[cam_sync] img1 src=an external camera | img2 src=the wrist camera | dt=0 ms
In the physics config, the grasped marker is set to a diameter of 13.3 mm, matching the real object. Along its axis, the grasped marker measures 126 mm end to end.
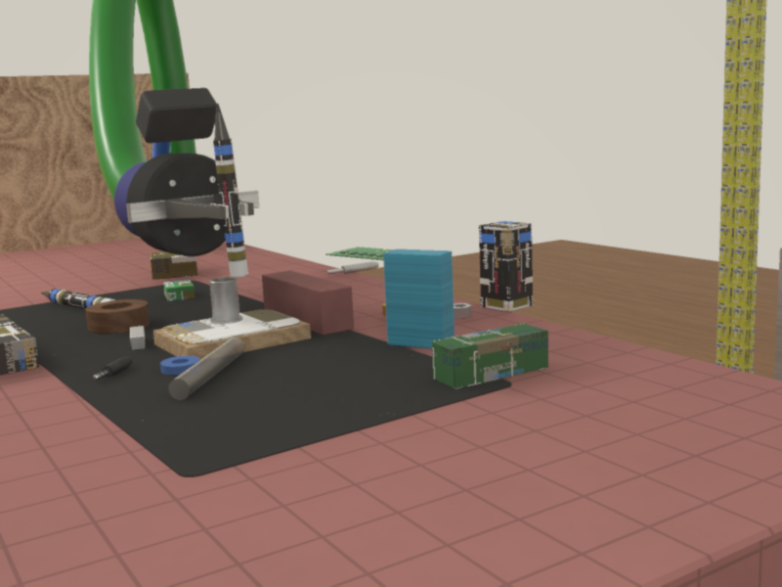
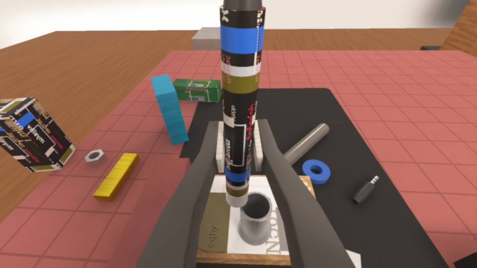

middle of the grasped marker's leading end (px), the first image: (239, 275)
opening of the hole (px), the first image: (223, 279)
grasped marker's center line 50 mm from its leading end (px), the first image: (231, 209)
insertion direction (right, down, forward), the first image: [0.05, 0.98, 0.20]
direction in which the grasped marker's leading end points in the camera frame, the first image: [0.08, 0.97, 0.23]
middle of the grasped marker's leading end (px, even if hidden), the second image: (237, 198)
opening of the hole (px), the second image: (256, 205)
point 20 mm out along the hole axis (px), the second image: (257, 186)
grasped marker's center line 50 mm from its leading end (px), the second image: (238, 138)
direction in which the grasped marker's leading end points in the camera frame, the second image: [-0.03, 0.75, 0.66]
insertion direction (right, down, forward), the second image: [0.02, 0.75, 0.66]
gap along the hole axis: 1.7 mm
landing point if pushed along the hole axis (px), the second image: (237, 200)
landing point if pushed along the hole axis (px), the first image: (239, 278)

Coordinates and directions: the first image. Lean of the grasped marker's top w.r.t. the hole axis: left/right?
left

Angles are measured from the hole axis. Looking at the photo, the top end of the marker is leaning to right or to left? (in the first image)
left

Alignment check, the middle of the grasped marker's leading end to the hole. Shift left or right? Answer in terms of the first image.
left

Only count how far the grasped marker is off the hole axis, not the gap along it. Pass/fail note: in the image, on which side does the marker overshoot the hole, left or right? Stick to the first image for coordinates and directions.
Right

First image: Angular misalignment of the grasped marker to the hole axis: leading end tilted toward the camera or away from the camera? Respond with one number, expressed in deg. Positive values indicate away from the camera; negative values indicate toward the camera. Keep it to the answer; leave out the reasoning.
1

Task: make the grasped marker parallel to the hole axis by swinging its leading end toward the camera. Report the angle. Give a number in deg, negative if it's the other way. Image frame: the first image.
1

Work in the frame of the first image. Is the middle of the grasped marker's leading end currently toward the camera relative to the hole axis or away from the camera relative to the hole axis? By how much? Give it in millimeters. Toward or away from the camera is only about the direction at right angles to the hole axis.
away, 1.6 mm
